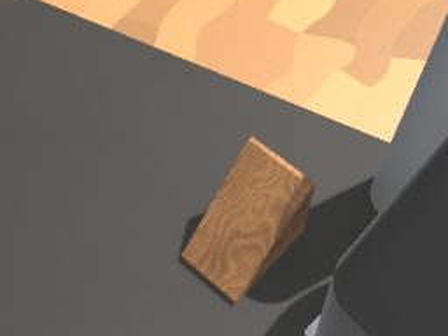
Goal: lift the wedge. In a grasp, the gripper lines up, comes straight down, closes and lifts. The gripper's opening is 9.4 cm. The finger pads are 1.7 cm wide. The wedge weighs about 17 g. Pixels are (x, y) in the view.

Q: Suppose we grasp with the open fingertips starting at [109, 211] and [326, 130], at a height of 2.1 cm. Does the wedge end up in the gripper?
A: No
